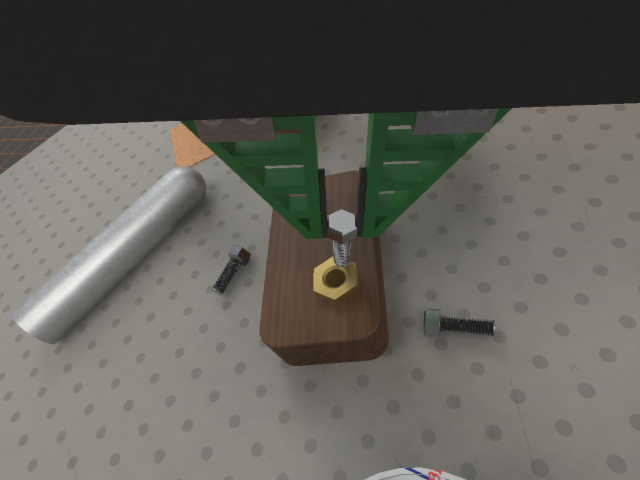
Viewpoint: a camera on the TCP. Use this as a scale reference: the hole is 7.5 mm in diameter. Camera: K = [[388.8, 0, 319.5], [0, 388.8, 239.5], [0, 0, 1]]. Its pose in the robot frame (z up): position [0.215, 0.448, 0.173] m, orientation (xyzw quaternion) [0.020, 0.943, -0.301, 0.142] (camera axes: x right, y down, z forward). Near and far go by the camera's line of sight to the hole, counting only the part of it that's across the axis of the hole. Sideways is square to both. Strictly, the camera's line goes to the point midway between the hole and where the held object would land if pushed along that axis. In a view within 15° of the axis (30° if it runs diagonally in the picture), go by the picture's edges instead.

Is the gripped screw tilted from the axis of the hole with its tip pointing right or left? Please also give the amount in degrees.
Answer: left, 13 deg

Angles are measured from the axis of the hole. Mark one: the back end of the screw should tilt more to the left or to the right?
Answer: left
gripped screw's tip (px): (341, 260)

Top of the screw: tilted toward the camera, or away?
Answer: Toward

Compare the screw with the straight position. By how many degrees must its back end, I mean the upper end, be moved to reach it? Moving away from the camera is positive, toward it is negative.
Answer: +5°

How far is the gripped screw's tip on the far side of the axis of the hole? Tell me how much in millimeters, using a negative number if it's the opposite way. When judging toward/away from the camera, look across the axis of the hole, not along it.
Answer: 4.6

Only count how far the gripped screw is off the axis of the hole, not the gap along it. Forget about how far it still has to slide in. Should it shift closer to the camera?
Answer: Yes
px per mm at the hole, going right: 2.8

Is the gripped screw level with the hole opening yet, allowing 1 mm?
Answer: yes

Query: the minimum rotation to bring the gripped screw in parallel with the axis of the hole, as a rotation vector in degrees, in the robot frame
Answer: [0, 14, 0]
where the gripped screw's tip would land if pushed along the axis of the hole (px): (342, 261)

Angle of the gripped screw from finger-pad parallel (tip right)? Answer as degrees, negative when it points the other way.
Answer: 0
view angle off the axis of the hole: 33 deg
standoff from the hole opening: 0.8 mm
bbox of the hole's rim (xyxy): [324, 267, 344, 286]
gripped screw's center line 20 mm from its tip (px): (341, 226)

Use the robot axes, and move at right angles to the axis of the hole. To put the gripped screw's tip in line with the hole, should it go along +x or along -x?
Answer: +x
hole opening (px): (334, 276)

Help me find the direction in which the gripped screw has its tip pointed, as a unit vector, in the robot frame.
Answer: [0.24, 0.01, -0.97]
